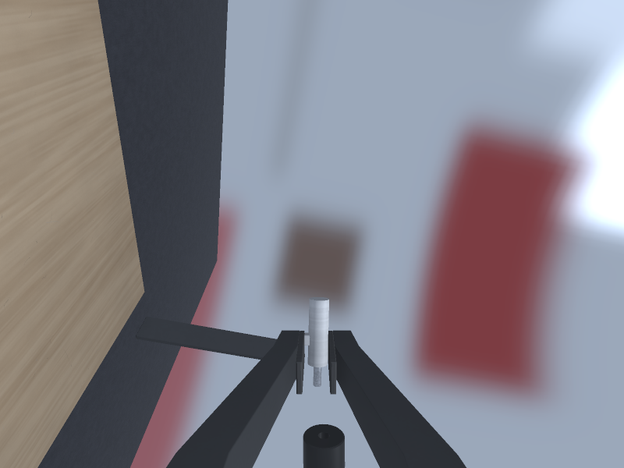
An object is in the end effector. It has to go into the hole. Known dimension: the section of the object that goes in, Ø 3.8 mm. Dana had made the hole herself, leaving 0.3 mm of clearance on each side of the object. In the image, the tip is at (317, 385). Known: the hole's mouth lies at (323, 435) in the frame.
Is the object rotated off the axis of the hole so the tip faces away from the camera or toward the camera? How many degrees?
0 degrees
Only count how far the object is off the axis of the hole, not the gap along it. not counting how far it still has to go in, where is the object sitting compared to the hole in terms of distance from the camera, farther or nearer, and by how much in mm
farther, 27.3 mm
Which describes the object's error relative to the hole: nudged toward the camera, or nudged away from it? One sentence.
It's nudged away from the camera.
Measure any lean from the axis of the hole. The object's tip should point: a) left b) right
b
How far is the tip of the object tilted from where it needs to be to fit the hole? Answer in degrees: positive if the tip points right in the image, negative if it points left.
-2°
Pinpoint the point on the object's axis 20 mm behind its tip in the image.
(318, 342)
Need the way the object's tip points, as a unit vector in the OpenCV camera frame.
[-0.02, 1.00, -0.01]
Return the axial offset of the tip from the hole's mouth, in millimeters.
6.9
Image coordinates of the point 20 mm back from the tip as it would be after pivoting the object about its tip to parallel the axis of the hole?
(316, 342)
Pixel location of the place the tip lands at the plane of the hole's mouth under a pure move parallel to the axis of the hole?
(317, 400)
